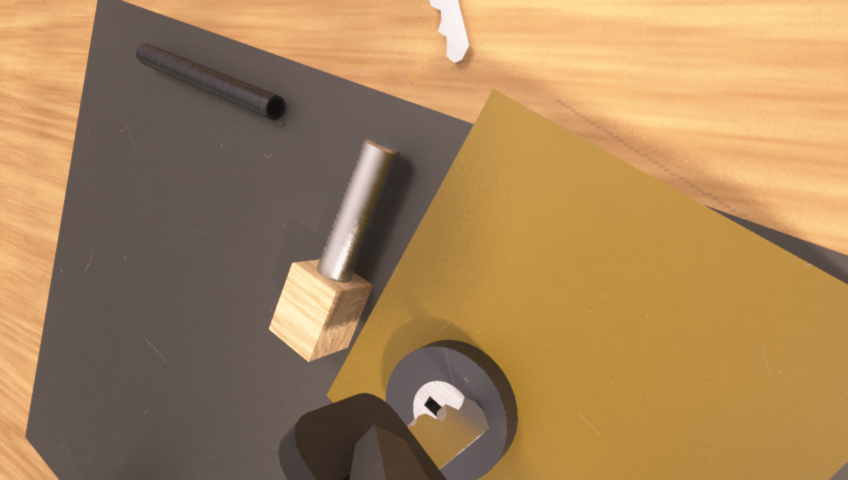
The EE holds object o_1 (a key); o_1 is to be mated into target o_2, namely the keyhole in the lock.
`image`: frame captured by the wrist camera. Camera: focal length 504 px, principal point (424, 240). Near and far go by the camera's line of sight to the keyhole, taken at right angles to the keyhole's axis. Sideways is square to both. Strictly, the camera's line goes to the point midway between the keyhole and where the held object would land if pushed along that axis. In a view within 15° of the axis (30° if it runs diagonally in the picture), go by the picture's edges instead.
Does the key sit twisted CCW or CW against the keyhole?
It sits twisted 10° CW.

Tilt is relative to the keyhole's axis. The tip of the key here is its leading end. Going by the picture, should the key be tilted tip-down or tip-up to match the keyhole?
tip-up

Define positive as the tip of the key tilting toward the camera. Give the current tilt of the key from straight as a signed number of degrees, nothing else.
-7

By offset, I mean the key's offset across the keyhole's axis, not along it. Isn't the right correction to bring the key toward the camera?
No

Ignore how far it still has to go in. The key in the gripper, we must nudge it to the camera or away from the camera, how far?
Away from the camera, 8.3 mm.

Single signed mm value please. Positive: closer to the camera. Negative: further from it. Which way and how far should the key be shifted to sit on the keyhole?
-8.3
